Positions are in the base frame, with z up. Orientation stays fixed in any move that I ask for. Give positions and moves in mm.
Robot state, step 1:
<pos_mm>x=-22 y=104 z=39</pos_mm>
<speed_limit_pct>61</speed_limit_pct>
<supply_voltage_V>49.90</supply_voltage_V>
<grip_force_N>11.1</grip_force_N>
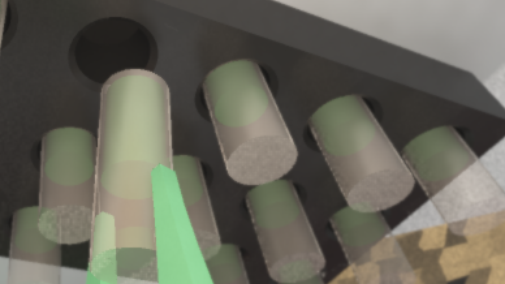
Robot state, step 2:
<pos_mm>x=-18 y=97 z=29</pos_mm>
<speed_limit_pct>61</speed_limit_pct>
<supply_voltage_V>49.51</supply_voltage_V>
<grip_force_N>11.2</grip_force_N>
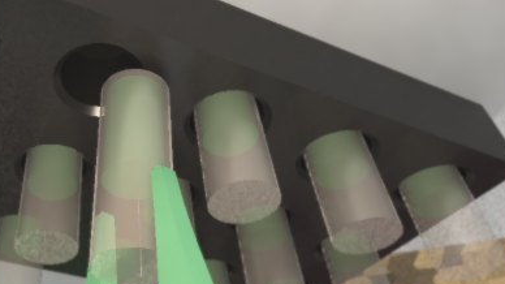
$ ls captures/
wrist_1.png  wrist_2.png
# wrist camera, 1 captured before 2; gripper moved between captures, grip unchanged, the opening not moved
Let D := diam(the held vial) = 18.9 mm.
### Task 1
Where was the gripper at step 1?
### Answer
x=-22 y=104 z=39
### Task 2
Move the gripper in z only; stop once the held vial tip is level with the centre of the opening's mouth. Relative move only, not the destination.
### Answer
x=0 y=0 z=-2
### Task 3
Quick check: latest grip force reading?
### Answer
11.2 N
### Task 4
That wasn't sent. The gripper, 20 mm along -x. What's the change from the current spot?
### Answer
x=-20 y=0 z=0
